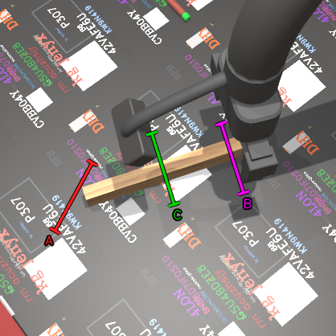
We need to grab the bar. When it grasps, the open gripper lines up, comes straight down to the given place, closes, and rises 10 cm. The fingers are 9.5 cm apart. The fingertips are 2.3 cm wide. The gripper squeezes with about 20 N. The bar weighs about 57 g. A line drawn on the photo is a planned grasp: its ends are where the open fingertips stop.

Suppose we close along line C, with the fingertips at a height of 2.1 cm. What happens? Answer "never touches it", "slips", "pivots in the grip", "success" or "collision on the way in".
success
